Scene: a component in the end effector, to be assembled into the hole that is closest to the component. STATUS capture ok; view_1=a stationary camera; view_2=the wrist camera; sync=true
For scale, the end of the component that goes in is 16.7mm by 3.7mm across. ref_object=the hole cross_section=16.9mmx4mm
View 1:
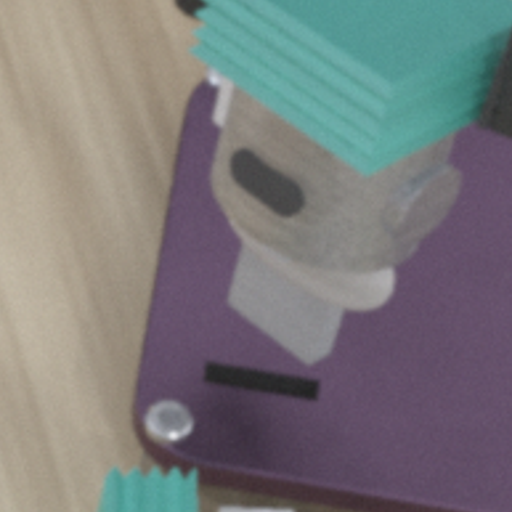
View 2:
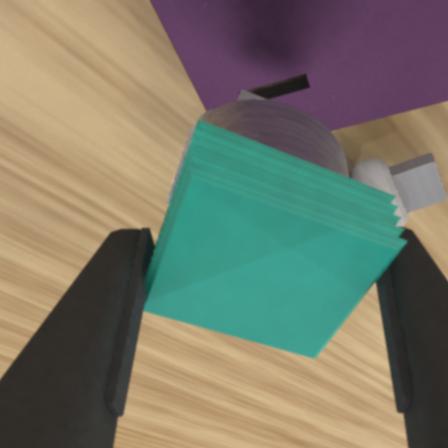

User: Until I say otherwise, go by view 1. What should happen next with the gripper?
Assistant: Tilt the component's tail end 11° toward the viewer, pivoting on its leading end. Turn it 40° anticlockwise, as seen from its tail end. Shift the component 1.7 mm toward the viewer. Then slide it straight in.
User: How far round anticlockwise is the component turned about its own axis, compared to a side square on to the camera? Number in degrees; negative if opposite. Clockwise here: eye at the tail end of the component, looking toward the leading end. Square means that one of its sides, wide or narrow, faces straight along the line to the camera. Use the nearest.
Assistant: -34
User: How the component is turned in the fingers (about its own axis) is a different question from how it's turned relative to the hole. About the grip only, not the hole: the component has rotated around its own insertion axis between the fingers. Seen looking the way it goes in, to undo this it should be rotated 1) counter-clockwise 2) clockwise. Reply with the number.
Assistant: 1
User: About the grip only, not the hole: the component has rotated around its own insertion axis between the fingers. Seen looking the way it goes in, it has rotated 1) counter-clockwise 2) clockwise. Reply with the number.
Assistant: 2
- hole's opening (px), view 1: (261, 381)
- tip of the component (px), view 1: (277, 329)
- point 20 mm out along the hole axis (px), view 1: (289, 292)
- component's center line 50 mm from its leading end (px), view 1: (366, 26)
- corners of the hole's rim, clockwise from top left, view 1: (205, 360), (320, 380), (317, 401), (202, 382)
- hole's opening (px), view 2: (274, 90)
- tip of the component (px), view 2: (273, 110)
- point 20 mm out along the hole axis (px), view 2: (275, 145)
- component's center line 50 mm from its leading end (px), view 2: (263, 259)
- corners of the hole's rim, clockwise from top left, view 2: (237, 92), (306, 73), (310, 87), (243, 106)
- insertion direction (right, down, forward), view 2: [-0.03, -0.80, 0.59]
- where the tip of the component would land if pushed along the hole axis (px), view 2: (272, 84)
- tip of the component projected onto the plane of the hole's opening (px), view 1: (263, 372)
